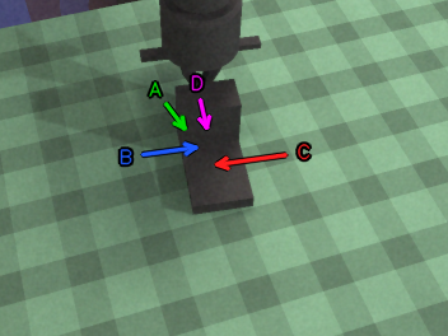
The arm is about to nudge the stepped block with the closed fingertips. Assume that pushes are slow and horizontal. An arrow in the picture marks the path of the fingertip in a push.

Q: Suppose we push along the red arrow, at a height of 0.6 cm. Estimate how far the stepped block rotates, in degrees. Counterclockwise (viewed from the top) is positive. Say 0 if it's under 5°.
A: -30
